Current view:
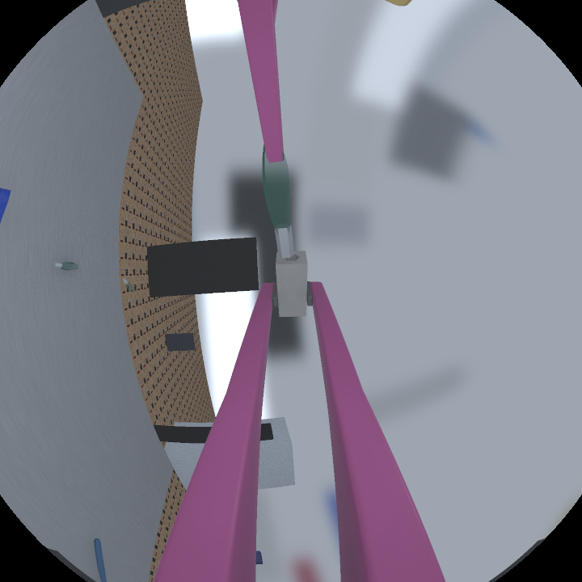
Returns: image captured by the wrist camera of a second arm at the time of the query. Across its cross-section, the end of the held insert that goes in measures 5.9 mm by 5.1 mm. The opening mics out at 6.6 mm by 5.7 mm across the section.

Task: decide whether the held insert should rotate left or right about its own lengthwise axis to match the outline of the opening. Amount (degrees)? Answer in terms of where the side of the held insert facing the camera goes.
Hard to tell from this view: somewhere between 17 degrees left and 13 degrees right. I'd look again from closer, or from another side.

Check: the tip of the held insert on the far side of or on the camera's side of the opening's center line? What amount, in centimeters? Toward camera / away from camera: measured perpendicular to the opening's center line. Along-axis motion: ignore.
0.32 cm to the camera's side

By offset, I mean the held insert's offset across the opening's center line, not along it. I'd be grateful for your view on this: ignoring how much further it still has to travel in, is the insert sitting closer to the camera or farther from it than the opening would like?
closer

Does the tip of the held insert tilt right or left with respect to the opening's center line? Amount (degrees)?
5 degrees right

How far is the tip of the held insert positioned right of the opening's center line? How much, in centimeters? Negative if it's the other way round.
-0.18
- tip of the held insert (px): (286, 255)
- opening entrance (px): (291, 257)
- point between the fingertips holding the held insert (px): (277, 161)
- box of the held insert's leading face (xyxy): [278, 252, 293, 258]
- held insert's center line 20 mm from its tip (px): (279, 202)
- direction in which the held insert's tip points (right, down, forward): [0.10, 0.82, 0.56]
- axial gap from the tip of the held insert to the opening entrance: 0.26 cm
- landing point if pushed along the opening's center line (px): (286, 261)
